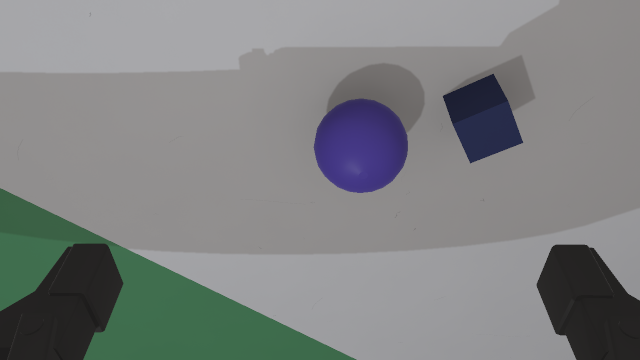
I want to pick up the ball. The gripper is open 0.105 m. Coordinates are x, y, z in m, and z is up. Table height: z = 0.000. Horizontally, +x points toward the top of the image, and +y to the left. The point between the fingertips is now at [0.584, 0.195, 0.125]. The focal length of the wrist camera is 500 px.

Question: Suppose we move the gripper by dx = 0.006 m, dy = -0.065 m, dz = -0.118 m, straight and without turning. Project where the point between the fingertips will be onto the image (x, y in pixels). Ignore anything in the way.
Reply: [483, 41]

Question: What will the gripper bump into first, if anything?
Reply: Nothing
